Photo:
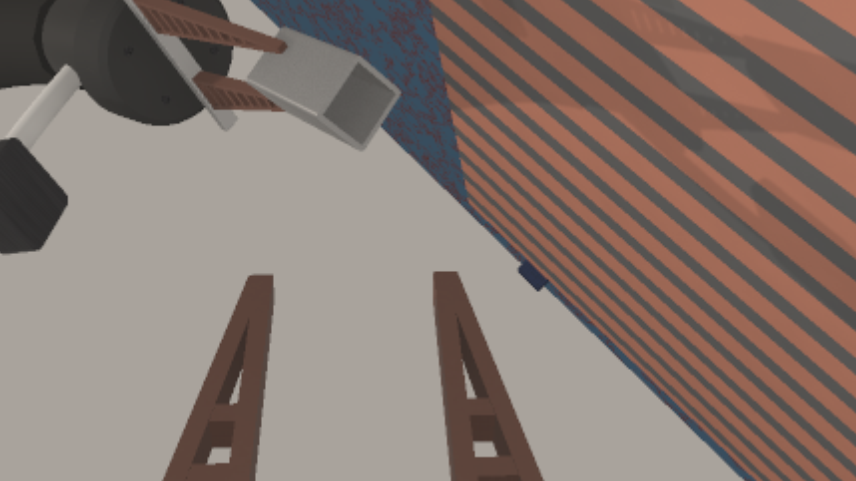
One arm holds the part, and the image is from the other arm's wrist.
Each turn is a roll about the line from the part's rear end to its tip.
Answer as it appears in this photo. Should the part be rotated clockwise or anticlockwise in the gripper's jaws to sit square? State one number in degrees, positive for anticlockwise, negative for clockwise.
-15.6

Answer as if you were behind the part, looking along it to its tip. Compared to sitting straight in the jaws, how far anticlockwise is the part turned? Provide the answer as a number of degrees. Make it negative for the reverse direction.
-15.6

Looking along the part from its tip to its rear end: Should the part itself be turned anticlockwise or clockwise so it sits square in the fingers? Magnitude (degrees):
Clockwise, 15.6°

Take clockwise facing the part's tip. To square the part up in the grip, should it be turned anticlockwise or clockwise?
Clockwise
